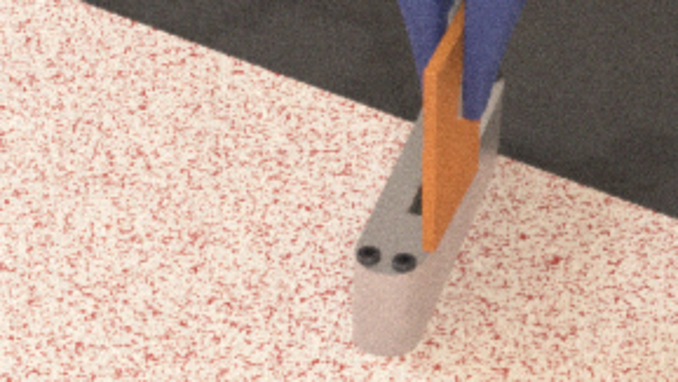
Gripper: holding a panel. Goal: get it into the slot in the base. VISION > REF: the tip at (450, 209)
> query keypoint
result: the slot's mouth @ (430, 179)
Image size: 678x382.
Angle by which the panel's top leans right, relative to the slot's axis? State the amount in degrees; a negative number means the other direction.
-2

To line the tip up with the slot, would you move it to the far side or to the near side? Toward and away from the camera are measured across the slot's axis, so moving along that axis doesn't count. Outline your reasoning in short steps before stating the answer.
Tip at (450, 209), slot at (430, 179)
Gap along the axis ≈ 4.7 mm
Pushed straight in, it lands at (449, 223)
Its miss has a component of 43.3 px to the near side
Scale that way ≈ 2.26 px/mm
Offset = 43.3 / 2.26 = 19.2 mm
=> far side

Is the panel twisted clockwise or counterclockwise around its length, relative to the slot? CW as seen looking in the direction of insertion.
clockwise

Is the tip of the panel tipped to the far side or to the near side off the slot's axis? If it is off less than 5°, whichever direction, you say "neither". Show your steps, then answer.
Tip at (450, 209)
50 mm back along its center line: (453, 84)
If it were straight, that would be at (462, 53)
The difference has a component of 26.3 px to the near side
At about 2.31 px/mm, that's 26.3 / 2.31 = 11.4 mm
Its top leans asin(11.4 / 50) = 13° that way, so its tip points to the far side
=> far side

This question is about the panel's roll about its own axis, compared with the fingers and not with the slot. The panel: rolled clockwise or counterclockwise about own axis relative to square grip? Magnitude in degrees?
0°
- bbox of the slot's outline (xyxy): [407, 145, 453, 215]
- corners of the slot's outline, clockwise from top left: (438, 145), (453, 147), (422, 215), (407, 212)
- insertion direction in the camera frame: [0.07, 0.66, 0.75]
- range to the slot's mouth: 63.2 cm
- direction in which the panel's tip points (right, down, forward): [0.14, 0.47, 0.87]
